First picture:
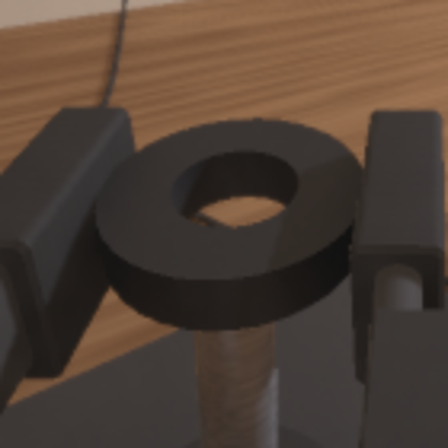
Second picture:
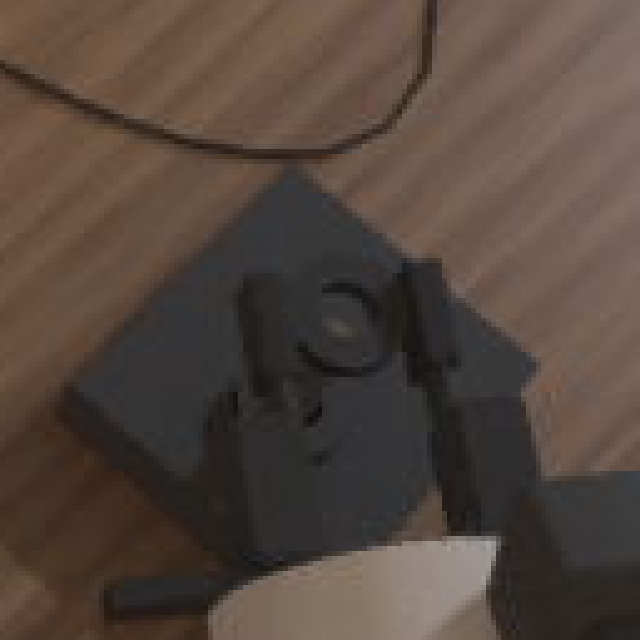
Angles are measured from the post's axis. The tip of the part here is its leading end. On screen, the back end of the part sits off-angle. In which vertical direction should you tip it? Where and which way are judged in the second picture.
Up

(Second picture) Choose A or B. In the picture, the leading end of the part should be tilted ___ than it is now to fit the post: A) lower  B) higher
A

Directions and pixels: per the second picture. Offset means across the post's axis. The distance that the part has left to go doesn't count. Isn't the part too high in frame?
Yes

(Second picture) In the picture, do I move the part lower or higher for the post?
Move it lower in the picture.
